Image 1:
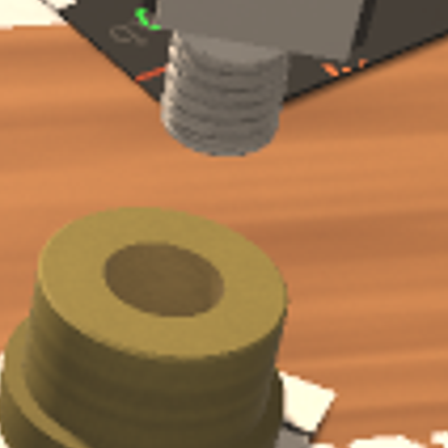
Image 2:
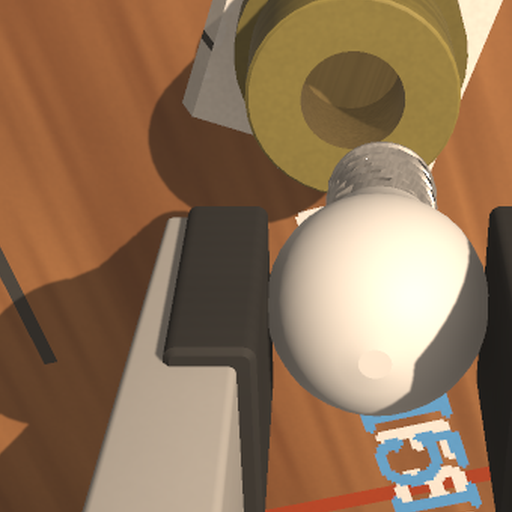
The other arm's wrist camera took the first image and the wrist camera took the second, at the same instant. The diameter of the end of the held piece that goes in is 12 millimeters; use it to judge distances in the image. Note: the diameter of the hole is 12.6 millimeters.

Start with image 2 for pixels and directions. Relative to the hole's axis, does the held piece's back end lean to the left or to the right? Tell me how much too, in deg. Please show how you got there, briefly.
Leading end at [381, 189]
30 mm back along its center line: [376, 331]
If it were straight, that would be at [394, 343]
The difference has a component of 17.2 px to the left
At about 11.06 px/mm, that's 17.2 / 11.06 = 1.6 mm
Its back end leans asin(1.6 / 30) = 3° that way, so its leading end points to the right
Answer: left, 3°
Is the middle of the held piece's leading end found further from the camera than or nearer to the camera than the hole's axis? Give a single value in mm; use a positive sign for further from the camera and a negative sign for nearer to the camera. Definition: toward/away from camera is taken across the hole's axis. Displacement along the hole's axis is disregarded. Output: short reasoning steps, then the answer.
Image 2: leading end at [381, 189], hole at [352, 101]
Image 1: leading end at [218, 123], hole at [164, 279]
Let g be the gap along the axis, d the offset away from image 2's camera, and s the offset to the right in image 2
s ≈ 2.7 mm
In image 2 it looks 9.6 mm out along the axis: 0.4 g + 0.91 d - 0.02 s = 9.6
In image 1 it looks 16.2 mm out along the axis: 0.81 g + 0.08 d + 0.58 s = 16.2
Solving: g = 17.8 mm, d = 2.8 mm
Answer: 2.8
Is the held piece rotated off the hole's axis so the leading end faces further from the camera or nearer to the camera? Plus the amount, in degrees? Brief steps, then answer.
If it were straight, the held piece would be seen about 28° from end-on
It's seen about 25° from end-on
Its back end leans 28 - 25 = 3° nearer to the camera, so its leading end points further from the camera
Answer: further, 3°
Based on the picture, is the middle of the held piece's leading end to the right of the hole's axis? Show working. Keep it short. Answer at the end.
Leading end at [381, 189], hole at [352, 101]
Gap along the axis ≈ 17.9 mm
Pushed straight in, it lands at [376, 120]
Its miss has a component of 22.2 px to the right
Scale that way ≈ 8.33 px/mm
Offset = 22.2 / 8.33 = 2.7 mm
Answer: yes
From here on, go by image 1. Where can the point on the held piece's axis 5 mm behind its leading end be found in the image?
[225, 82]
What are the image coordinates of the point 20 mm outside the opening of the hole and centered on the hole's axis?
[196, 117]
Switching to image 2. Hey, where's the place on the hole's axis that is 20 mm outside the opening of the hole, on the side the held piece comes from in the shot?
[356, 177]
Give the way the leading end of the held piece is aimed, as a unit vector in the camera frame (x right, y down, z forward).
[0.05, -0.53, 0.84]
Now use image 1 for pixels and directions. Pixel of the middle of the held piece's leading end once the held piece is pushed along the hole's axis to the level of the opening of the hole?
[189, 266]
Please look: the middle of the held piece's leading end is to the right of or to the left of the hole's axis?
right
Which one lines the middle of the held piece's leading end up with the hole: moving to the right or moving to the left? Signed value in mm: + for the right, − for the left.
-2.3
